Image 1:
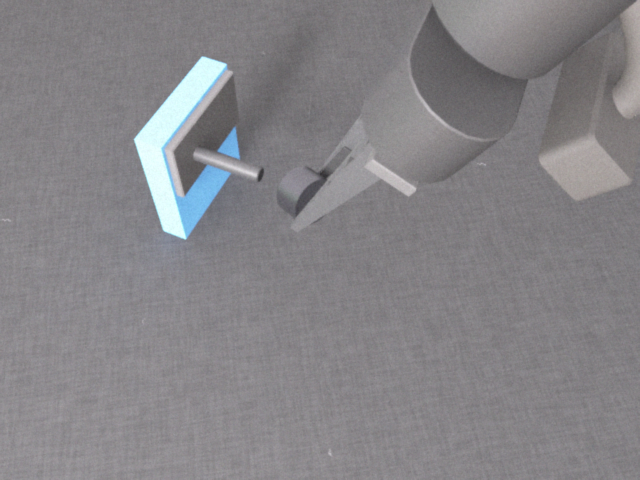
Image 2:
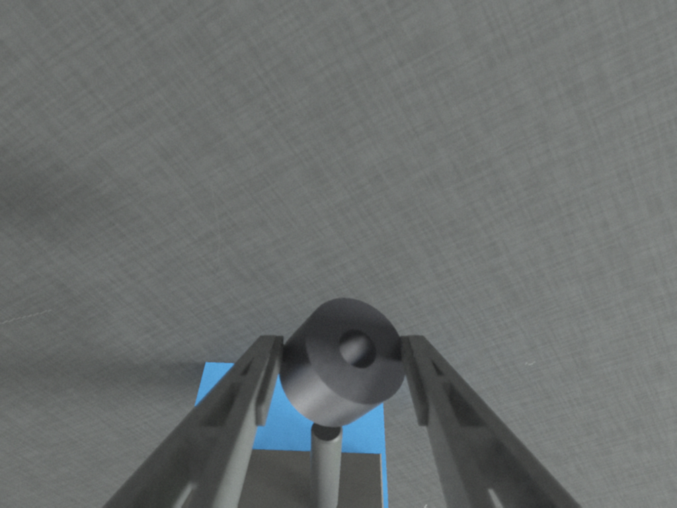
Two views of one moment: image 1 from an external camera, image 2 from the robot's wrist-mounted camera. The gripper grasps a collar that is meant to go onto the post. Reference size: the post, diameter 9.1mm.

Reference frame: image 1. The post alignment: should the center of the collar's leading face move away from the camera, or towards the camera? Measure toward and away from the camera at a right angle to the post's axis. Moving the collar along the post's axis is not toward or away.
Towards

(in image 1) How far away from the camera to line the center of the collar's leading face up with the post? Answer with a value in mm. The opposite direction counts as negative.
-1.8

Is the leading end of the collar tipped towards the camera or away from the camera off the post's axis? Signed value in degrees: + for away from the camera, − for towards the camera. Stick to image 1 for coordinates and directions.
26

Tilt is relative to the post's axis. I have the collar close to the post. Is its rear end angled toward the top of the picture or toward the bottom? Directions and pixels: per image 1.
Bottom

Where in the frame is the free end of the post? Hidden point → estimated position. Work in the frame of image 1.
(260,175)

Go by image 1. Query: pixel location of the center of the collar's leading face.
(296,188)

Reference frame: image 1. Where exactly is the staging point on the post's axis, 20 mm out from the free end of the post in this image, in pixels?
(293,186)

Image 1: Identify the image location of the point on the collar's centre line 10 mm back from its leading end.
(307,196)

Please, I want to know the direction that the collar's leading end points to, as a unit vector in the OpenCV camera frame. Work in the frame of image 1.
[-0.63, -0.48, 0.60]

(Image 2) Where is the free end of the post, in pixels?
(326,428)

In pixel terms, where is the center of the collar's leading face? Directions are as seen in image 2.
(326,374)

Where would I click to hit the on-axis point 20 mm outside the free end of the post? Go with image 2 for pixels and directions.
(328,384)

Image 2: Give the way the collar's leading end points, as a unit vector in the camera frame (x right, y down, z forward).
[-0.46, 0.52, 0.72]

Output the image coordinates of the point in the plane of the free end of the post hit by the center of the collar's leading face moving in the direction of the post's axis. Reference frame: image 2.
(324,423)

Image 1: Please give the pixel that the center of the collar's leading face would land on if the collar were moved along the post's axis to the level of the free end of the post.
(261,176)

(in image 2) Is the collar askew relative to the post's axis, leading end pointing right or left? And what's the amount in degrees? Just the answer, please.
25 degrees left

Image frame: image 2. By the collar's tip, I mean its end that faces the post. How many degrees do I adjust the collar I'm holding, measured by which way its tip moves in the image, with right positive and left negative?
25°

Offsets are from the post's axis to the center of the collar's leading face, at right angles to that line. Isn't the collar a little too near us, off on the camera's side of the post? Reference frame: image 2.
No

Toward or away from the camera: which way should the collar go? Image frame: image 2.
Toward the camera
